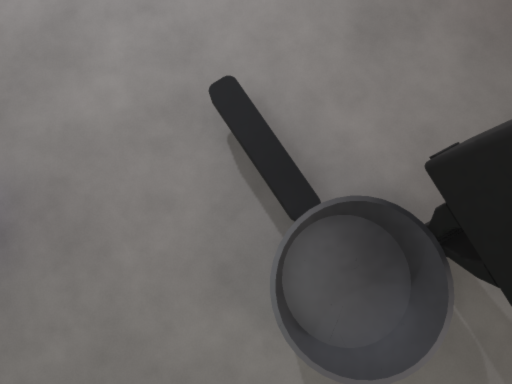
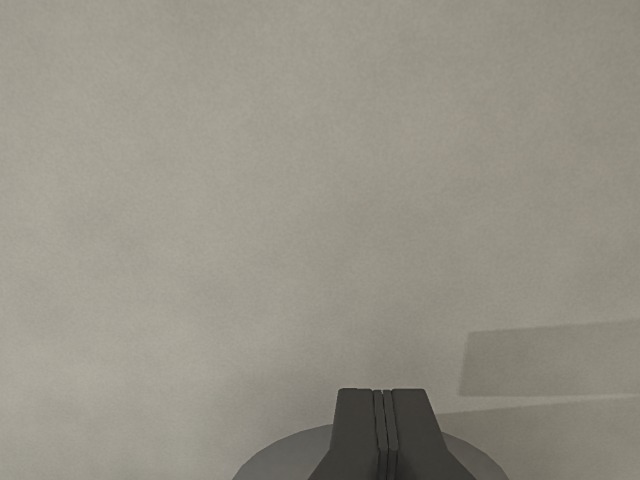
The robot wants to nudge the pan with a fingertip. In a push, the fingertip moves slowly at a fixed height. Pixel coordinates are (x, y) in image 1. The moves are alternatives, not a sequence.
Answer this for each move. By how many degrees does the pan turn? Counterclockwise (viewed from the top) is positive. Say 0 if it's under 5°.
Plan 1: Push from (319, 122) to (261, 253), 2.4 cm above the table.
50
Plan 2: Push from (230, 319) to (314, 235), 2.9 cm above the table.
-26
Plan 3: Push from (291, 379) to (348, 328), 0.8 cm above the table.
19
